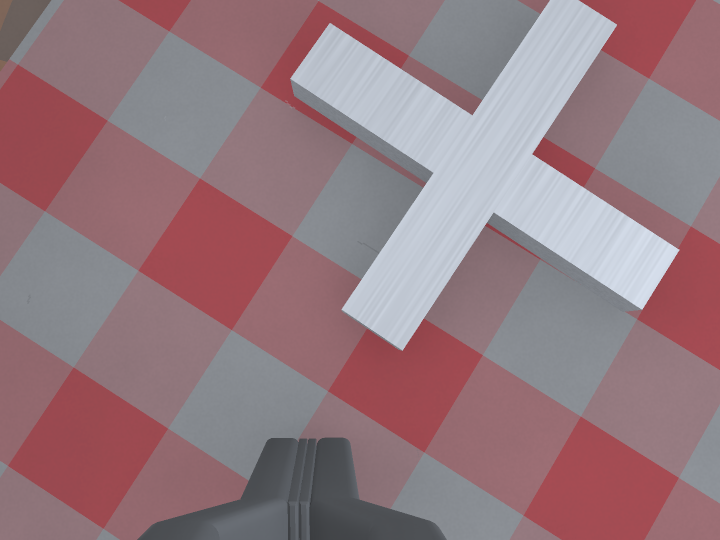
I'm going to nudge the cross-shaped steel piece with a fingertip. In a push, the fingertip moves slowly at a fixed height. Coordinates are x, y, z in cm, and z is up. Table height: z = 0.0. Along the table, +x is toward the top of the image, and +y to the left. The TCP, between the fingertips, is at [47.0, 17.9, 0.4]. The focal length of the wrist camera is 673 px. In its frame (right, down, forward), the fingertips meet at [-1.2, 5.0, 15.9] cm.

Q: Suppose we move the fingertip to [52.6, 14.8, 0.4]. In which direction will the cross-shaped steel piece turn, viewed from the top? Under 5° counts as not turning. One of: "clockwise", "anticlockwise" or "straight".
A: straight

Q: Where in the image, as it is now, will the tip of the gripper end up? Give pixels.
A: [437, 246]

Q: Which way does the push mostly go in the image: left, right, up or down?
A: up
